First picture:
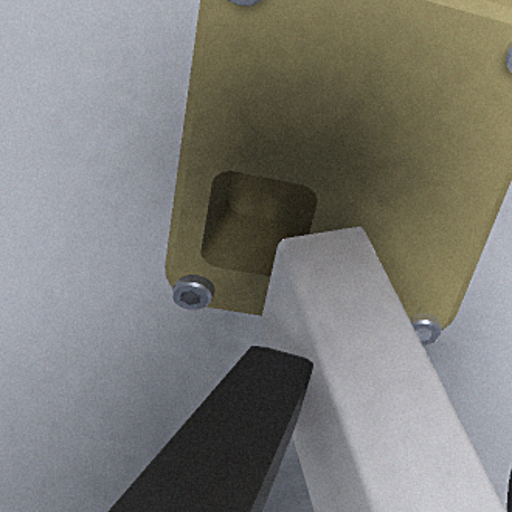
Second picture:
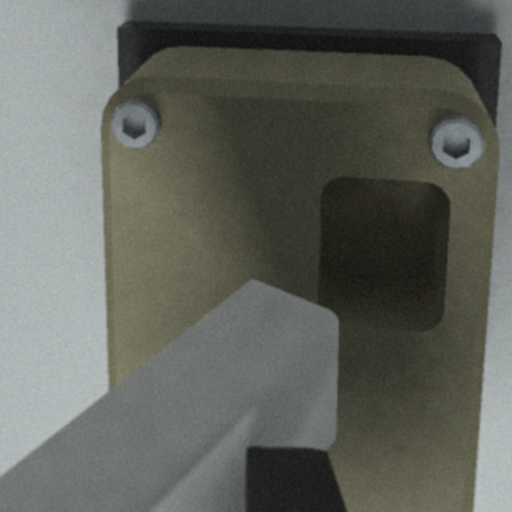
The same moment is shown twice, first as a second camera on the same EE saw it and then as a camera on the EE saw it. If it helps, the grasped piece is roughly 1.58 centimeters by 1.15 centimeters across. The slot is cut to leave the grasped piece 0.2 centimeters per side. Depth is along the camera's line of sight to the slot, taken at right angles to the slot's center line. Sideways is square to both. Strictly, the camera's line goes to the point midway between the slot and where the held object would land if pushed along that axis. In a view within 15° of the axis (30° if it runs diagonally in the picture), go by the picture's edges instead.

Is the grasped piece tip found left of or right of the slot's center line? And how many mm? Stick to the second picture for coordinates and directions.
left, 9.9 mm

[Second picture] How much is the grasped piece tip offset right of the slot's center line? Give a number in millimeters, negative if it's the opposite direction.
-9.9

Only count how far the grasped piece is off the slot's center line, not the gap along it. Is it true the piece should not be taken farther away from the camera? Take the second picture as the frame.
Yes

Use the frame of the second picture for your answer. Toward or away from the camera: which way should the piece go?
Toward the camera

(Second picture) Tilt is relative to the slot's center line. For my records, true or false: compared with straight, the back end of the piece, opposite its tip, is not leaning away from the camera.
False

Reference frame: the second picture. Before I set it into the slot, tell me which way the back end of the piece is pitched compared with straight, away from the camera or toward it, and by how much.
Away from the camera by 2°

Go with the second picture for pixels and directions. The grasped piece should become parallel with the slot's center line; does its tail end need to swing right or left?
right

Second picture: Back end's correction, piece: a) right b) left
a
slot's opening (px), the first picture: [258, 227]
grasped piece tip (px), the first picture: [312, 274]
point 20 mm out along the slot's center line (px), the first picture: [211, 338]
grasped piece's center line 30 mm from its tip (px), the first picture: [397, 495]
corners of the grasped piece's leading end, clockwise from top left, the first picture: [278, 237], [364, 223], [340, 306], [258, 326]
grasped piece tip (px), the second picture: [292, 357]
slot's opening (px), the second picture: [382, 255]
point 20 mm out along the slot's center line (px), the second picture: [389, 358]
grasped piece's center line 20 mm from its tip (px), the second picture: [172, 477]
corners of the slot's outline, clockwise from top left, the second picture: [320, 174], [452, 183], [443, 334], [316, 321]
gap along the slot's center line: 13.0 mm
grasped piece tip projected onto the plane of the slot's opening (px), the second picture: [300, 292]
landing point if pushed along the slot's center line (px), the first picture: [329, 210]

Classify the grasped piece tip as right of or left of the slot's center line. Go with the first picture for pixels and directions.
right

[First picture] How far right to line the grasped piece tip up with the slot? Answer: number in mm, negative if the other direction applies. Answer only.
-9.3
